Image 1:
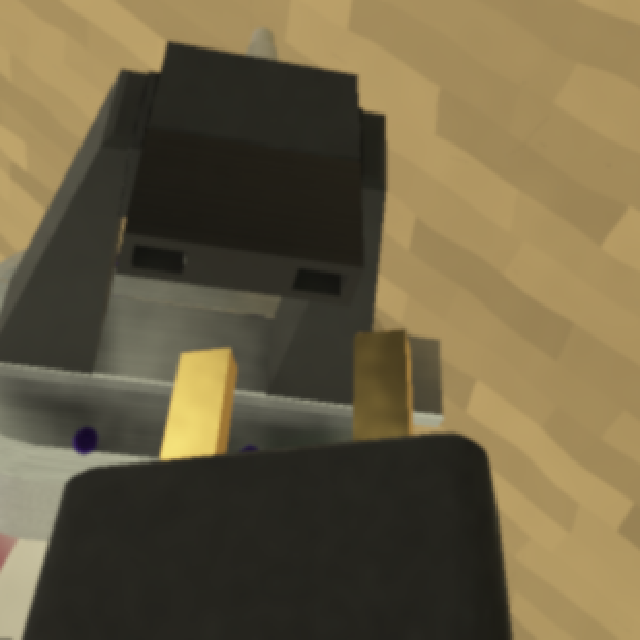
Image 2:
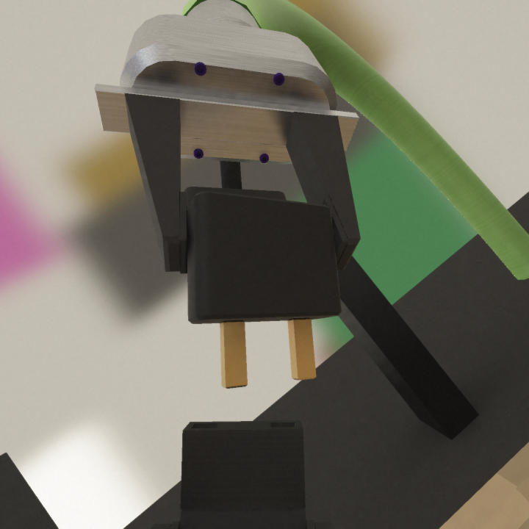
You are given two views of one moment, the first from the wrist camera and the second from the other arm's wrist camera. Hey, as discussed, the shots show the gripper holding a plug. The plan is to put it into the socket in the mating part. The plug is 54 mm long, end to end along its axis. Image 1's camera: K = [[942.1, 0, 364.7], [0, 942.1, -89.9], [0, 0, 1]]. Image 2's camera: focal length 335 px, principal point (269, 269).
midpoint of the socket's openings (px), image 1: (240, 271)
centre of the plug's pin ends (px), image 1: (295, 348)
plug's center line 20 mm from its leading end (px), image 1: (282, 513)
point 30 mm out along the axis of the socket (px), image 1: (216, 506)
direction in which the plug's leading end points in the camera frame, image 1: [0.00, -0.47, 0.88]
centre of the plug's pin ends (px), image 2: (270, 382)
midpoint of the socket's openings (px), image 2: (244, 425)
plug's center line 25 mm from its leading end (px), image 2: (265, 297)
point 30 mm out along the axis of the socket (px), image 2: (243, 317)
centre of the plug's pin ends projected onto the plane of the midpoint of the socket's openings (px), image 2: (271, 423)
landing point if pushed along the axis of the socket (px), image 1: (298, 273)

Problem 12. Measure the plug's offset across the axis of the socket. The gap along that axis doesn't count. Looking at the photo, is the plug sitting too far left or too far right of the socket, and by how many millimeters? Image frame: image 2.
Too far right, 7.8 mm

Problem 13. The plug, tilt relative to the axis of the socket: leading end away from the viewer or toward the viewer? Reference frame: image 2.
toward

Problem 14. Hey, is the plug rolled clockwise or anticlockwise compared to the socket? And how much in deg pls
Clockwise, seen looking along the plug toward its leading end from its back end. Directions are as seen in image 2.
24 deg anticlockwise

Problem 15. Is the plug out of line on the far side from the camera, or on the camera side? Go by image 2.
On the far side from the camera, 0.8 mm.

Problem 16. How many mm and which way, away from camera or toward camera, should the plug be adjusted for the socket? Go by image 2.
0.8 mm toward the camera.

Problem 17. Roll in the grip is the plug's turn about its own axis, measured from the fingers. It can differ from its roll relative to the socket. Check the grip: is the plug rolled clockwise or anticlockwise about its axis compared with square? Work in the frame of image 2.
anticlockwise

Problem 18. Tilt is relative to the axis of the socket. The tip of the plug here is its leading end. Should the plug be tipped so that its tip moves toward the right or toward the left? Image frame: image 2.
Its tip should move toward the left.

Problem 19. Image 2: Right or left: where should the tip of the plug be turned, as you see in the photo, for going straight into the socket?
left

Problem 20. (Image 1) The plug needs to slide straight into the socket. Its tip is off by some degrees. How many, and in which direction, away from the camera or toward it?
3 degrees, away from the camera.

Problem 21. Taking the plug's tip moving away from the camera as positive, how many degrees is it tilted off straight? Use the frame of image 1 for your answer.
3°

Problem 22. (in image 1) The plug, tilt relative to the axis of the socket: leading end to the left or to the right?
right

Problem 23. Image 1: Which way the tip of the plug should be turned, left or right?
It should be turned to the left.
